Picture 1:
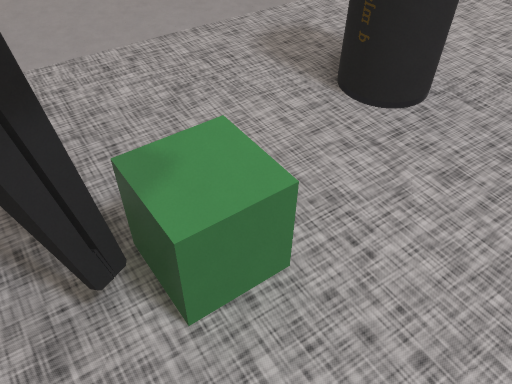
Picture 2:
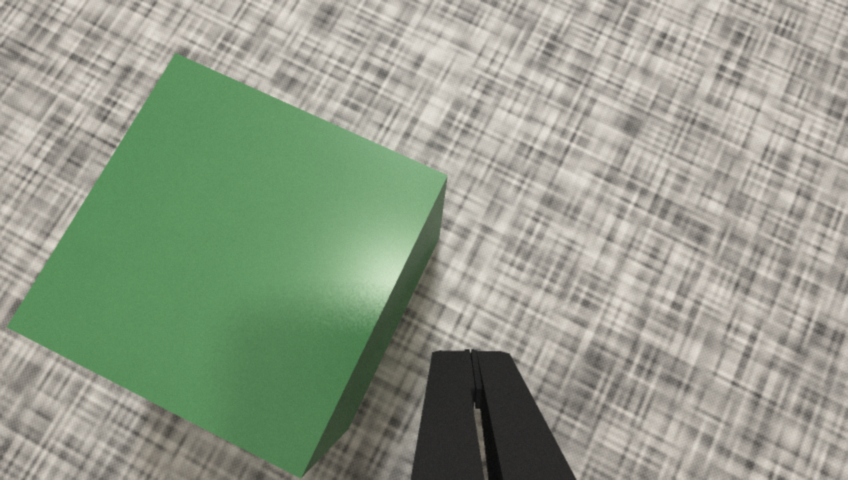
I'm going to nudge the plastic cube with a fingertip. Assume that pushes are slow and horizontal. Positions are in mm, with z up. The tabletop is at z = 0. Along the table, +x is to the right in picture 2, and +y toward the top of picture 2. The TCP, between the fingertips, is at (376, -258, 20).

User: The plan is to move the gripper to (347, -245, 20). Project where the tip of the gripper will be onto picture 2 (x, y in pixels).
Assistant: (341, 301)

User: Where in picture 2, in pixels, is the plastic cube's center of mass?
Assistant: (276, 271)

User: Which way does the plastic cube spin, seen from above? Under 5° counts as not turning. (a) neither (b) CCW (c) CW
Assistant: a

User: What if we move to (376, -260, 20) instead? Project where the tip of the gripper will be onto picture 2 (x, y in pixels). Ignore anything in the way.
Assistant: (469, 367)
